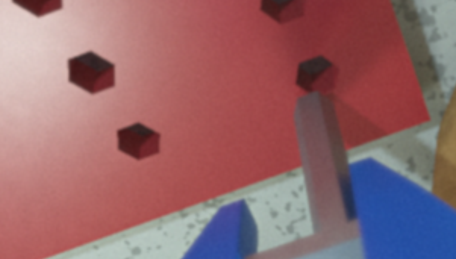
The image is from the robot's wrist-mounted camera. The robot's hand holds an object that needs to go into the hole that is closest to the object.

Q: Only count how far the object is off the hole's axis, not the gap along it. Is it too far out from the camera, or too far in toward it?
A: Too far out from the camera, 4 mm.
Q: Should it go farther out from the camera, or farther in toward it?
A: Farther in toward the camera, 4 mm.
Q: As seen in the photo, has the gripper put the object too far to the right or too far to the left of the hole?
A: It has put it too far to the left.
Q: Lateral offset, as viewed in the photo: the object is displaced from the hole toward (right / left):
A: Left
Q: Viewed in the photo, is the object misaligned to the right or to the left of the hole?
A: Left
